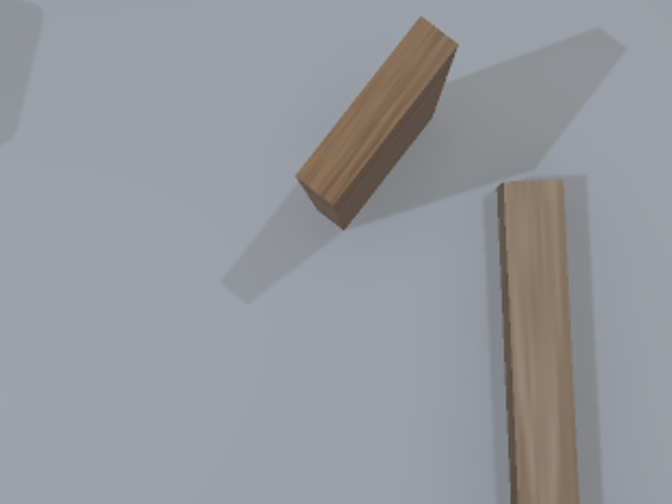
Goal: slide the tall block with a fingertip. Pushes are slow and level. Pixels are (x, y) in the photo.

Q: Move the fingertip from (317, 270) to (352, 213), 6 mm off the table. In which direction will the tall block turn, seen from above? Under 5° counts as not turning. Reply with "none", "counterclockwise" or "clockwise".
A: none
